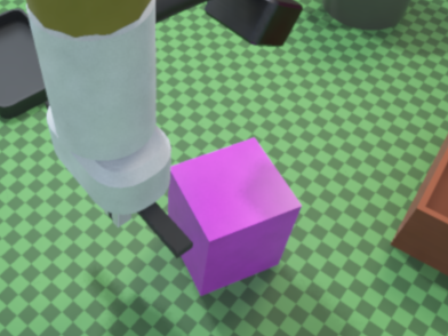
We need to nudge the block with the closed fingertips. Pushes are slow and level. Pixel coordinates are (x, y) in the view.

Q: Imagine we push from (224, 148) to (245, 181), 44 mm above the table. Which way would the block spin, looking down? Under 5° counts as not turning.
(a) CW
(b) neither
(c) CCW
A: a

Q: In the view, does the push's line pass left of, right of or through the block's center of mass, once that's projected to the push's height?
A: Right of it

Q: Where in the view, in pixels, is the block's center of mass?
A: (226, 218)
